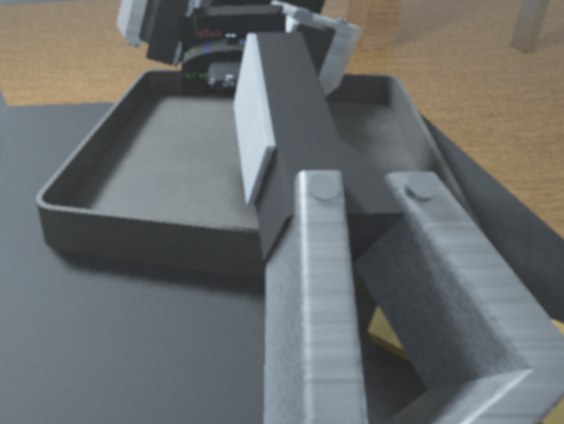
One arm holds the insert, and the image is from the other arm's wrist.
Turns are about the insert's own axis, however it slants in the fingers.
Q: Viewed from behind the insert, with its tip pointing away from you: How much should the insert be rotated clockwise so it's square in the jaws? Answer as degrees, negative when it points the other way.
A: -16
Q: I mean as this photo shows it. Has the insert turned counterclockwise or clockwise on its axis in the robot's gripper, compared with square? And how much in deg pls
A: counterclockwise, 16 degrees
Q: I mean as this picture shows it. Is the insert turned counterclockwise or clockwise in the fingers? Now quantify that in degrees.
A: counterclockwise, 16 degrees
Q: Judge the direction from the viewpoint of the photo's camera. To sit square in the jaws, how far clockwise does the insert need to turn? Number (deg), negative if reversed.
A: 16
